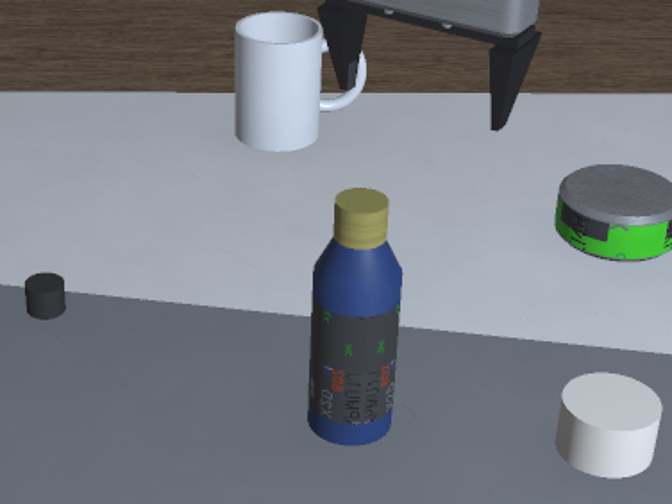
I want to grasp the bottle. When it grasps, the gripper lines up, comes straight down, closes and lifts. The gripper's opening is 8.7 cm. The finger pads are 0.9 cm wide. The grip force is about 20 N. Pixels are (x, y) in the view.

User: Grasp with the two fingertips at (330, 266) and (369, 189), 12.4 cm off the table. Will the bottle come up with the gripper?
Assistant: Yes.
